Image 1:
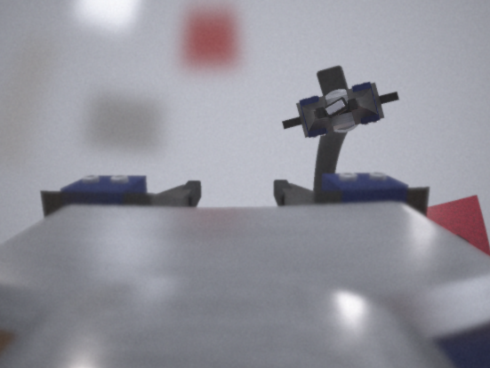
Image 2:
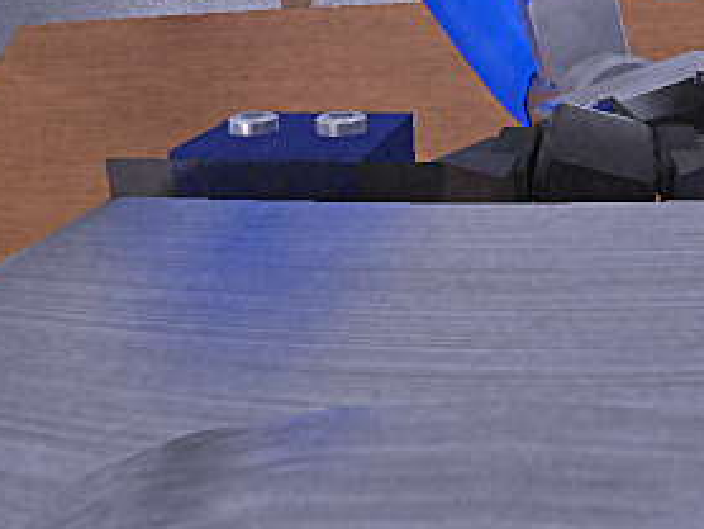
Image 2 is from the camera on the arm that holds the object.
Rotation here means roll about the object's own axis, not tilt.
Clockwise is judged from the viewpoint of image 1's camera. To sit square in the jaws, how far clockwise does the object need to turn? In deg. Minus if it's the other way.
15
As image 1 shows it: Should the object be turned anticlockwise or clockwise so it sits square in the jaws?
Clockwise
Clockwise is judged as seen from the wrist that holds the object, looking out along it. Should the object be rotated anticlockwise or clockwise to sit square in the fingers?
Anticlockwise
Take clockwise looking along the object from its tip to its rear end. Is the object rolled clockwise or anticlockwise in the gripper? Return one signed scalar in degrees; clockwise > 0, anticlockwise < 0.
-15
